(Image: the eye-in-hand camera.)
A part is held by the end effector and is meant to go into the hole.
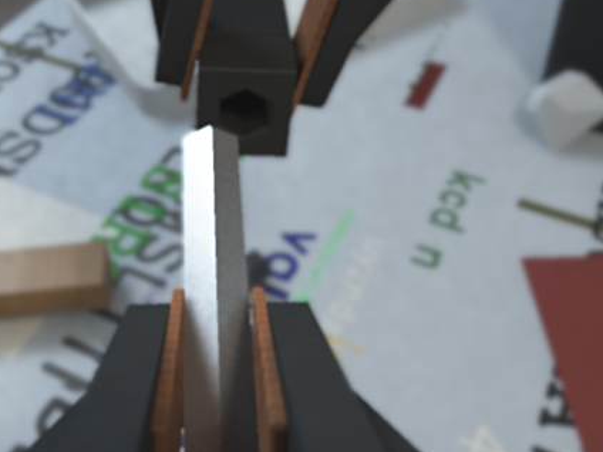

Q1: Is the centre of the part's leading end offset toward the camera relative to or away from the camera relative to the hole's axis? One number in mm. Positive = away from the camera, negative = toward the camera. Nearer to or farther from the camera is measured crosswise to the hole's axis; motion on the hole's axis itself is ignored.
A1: -2.4
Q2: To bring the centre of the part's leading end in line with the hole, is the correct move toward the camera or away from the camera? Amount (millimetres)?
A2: Away, 2.4 mm
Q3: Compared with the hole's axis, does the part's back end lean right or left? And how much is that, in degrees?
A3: Right, 1°
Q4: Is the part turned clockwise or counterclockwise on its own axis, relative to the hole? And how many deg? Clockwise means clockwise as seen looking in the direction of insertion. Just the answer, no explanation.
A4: Counterclockwise, 4°
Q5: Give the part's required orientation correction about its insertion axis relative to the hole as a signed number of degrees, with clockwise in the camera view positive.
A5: 4°
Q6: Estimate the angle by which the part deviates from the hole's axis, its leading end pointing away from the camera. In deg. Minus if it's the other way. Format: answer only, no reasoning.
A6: -6
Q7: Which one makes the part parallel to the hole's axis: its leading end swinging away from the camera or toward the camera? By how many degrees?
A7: Away, 6°
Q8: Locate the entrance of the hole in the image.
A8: (244,115)
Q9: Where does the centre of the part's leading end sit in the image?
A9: (211,146)
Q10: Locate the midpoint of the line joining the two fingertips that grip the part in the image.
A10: (218,339)
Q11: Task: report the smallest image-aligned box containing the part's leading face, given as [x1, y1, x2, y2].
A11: [188, 128, 233, 164]
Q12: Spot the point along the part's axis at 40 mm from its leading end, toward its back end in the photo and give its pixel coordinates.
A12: (219,382)
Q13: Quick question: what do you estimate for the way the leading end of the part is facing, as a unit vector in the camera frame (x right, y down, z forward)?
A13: [-0.05, -0.66, 0.75]
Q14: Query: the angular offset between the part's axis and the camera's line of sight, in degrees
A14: 42°
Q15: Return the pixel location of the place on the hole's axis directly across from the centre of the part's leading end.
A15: (246,157)
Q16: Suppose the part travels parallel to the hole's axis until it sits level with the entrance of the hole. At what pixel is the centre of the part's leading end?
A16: (211,104)
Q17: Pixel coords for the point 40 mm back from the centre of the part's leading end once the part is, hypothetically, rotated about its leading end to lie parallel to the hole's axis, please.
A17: (210,359)
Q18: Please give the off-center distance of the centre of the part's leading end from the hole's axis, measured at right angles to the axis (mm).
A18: 5.8 mm
